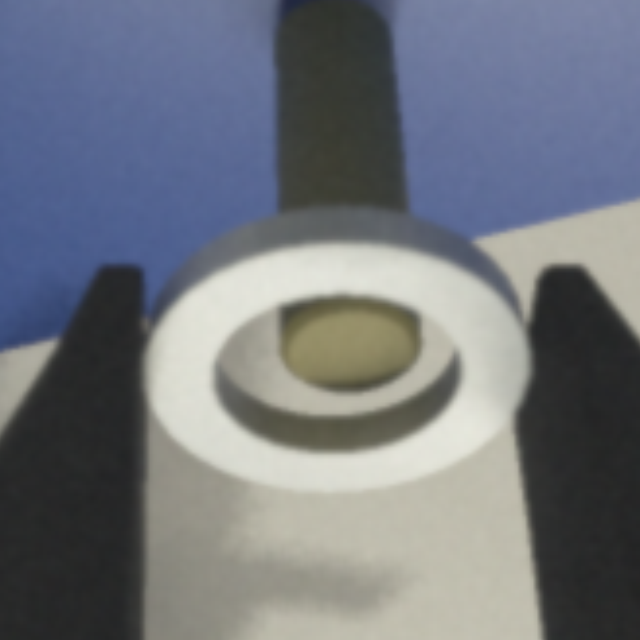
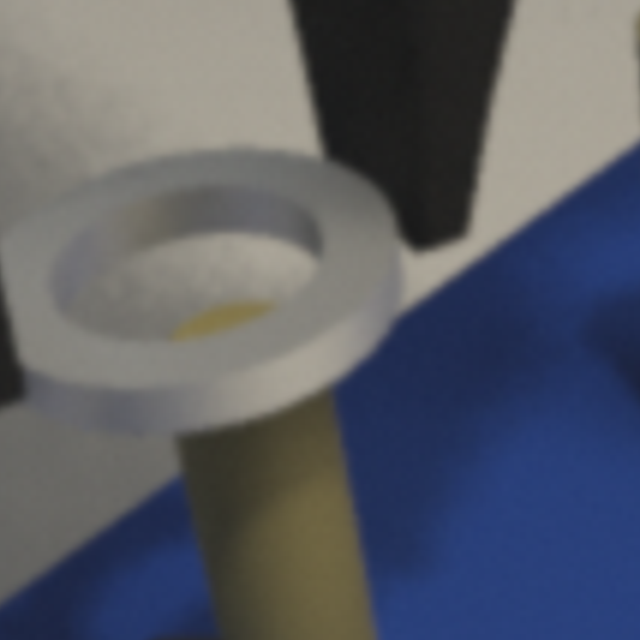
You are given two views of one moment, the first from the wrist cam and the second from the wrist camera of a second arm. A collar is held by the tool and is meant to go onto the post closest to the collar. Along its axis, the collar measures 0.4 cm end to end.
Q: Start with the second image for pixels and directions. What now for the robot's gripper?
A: Move the collar 3 mm to the near side. Then slide it straight on.
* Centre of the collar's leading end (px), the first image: (335, 338)
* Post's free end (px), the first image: (351, 353)
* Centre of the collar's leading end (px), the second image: (195, 310)
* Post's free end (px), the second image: (237, 342)
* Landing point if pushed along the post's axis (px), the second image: (199, 327)
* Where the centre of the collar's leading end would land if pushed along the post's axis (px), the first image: (335, 325)
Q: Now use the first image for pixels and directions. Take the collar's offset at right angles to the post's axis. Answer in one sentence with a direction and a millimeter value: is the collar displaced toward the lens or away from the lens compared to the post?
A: It is displaced 4 mm toward the lens.
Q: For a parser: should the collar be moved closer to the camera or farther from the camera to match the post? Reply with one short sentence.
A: It should be moved farther from the camera.
